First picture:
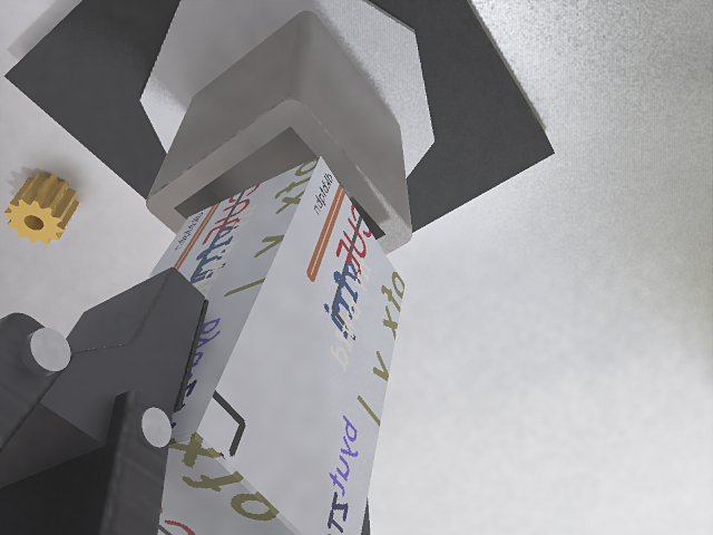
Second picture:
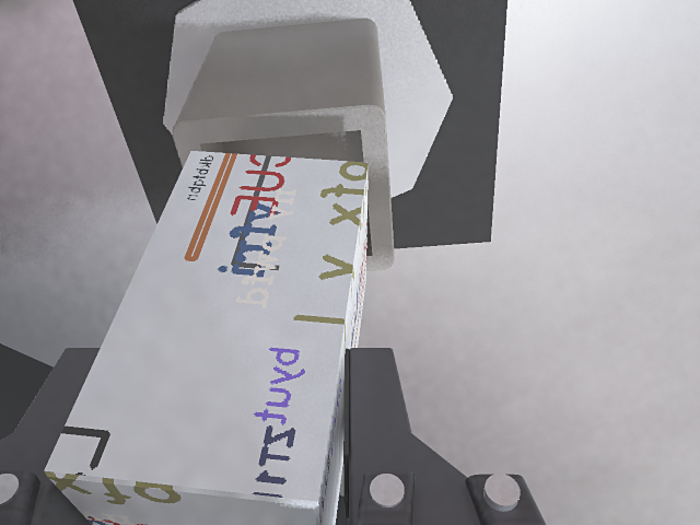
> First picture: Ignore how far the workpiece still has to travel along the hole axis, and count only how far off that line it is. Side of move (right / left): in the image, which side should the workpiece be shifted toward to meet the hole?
Left
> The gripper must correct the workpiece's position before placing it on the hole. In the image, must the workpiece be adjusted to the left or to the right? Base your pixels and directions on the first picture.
To the left
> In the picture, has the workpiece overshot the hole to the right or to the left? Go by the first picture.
It has overshot to the right.
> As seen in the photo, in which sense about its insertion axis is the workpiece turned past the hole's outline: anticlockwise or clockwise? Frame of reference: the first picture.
clockwise
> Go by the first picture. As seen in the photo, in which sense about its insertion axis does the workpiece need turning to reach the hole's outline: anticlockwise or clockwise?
anticlockwise
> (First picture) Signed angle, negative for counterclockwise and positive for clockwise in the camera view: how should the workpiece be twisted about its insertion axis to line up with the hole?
-5°
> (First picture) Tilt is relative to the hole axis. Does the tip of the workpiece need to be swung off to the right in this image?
No.
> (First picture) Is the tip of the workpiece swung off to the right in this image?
Yes.
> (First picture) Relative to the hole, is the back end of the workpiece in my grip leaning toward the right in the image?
No
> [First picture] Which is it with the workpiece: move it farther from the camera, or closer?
Move it farther from the camera, 3.8 mm.
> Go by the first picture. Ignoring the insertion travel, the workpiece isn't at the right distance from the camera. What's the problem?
It's too close to the camera.
